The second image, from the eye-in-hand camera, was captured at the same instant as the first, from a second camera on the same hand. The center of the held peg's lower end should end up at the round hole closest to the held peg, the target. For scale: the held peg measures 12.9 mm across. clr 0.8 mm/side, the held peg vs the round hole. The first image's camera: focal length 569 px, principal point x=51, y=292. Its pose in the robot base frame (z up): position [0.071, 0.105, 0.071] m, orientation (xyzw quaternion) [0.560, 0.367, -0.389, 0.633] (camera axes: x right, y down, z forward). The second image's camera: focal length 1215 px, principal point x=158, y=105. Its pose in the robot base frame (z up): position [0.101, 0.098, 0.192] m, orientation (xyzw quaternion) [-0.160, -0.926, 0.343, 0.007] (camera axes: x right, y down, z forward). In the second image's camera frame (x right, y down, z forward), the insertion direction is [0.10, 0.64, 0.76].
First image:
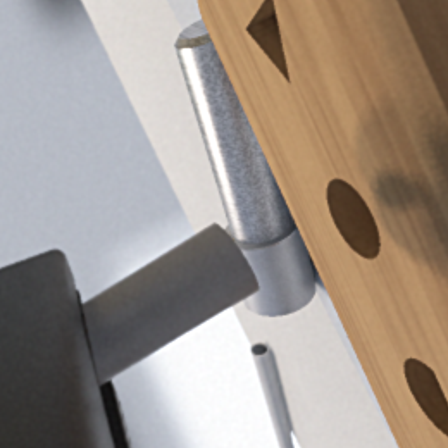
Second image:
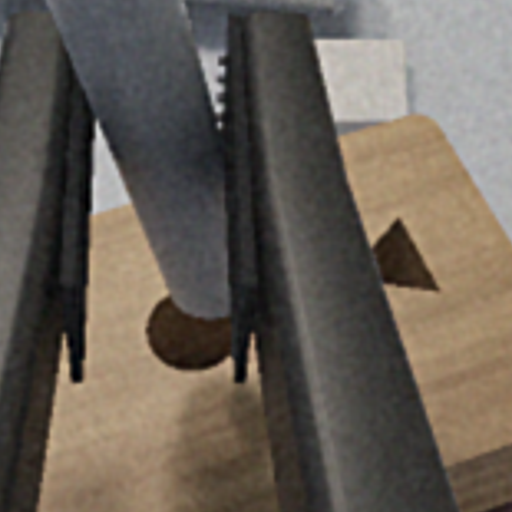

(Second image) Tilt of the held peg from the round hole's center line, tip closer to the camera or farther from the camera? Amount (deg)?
1 degree farther
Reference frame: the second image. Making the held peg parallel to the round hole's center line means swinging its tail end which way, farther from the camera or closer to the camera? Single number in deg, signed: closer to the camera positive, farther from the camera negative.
-1
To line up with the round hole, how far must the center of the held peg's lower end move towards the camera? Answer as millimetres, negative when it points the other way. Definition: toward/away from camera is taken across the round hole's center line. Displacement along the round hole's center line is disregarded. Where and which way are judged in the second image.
-3.8
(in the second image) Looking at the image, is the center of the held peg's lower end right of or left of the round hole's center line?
Right
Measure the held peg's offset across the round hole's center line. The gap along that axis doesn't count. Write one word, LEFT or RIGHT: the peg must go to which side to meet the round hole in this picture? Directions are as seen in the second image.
LEFT
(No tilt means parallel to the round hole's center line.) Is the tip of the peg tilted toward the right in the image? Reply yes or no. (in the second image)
yes
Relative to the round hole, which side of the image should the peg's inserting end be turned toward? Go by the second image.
Left
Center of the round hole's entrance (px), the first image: x=351, y=219
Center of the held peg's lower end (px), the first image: x=235, y=257
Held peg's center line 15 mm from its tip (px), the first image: x=153, y=306
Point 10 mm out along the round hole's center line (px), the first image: x=293, y=245
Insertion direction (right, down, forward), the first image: [0.90, -0.42, -0.10]
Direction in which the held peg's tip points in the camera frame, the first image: [0.84, -0.53, -0.11]
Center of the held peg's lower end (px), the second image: x=212, y=275
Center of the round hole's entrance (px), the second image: x=193, y=328
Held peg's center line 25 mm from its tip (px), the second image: x=176, y=172
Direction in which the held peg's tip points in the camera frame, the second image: [0.21, 0.60, 0.77]
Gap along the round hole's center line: 20.2 mm
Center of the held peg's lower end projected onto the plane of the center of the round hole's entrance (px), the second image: x=221, y=348
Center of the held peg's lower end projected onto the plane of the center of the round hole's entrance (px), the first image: x=357, y=200
